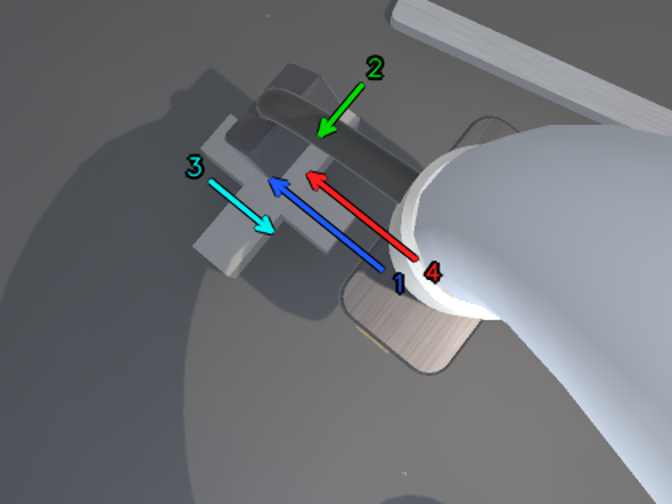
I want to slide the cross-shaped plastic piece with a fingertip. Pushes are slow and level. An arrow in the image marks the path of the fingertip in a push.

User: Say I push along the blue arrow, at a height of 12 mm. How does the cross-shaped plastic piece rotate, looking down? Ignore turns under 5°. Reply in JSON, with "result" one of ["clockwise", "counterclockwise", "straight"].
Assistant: {"result": "straight"}

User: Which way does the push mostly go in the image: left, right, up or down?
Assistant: left
